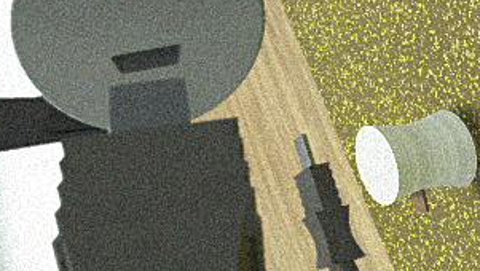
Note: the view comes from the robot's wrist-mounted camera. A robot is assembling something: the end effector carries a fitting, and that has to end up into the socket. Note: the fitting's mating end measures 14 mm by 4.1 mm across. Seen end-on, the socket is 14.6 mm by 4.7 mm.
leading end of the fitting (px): [148, 90]
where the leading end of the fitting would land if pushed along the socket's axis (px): [144, 49]
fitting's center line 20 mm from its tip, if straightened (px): [153, 157]
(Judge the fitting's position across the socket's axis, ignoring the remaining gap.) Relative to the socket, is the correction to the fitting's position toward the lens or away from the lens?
Away from the lens
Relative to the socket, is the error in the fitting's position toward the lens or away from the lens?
Toward the lens
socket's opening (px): [148, 59]
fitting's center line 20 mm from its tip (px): [153, 157]
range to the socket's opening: 16.7 cm
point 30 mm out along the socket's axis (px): [156, 150]
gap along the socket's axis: 14.9 mm
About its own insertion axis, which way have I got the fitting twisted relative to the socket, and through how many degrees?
Clockwise, through 3 degrees.
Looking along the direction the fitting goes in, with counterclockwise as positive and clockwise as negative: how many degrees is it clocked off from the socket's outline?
-3°
